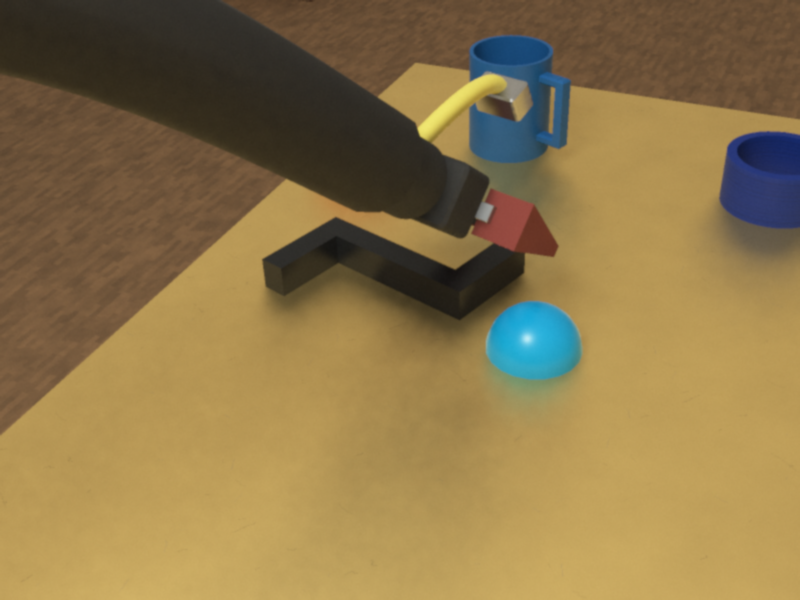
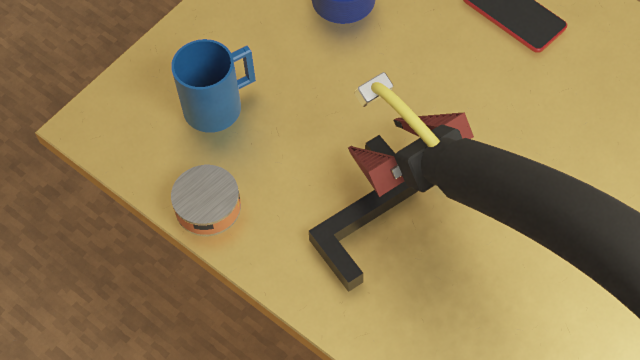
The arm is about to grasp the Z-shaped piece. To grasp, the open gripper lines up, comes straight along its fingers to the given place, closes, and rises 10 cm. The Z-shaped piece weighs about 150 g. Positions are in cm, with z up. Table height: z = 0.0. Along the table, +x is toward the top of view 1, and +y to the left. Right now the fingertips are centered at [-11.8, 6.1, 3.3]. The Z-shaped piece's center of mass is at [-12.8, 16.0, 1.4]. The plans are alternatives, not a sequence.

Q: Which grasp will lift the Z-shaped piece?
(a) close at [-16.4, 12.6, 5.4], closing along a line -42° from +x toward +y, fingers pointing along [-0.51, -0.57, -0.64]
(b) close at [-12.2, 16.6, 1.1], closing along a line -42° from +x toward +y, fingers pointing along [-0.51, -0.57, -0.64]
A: (b)

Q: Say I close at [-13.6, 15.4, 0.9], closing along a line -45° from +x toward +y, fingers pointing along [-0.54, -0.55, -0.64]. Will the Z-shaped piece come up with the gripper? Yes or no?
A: Yes

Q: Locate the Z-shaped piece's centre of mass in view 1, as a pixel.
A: [394, 266]

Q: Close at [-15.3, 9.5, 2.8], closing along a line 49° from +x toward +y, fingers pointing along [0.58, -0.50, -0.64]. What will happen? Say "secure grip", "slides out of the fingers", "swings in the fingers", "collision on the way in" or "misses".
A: secure grip

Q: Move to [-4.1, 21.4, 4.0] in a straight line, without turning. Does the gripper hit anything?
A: No

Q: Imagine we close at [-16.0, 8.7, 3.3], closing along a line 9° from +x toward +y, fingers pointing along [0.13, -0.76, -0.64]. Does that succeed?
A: No

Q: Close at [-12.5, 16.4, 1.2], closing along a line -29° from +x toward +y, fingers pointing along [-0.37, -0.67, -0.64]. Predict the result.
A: It's held firmly, and lifts cleanly.

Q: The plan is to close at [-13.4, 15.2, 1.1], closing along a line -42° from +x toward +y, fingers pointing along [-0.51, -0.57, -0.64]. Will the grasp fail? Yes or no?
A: No

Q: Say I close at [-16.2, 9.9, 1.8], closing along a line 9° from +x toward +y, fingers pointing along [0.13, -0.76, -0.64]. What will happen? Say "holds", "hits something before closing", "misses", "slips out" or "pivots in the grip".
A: pivots in the grip

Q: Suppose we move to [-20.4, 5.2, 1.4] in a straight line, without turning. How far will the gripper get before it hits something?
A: About 3.0 cm

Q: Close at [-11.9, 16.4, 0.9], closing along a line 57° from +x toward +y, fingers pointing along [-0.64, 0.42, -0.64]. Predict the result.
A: A finger hits the Z-shaped piece on the way in.

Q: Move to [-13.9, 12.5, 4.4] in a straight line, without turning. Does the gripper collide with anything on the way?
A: No.

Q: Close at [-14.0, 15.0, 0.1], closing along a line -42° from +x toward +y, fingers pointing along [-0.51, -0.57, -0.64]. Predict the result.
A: A finger hits the table on the way in.

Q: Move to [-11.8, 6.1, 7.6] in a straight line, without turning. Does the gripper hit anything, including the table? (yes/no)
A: no
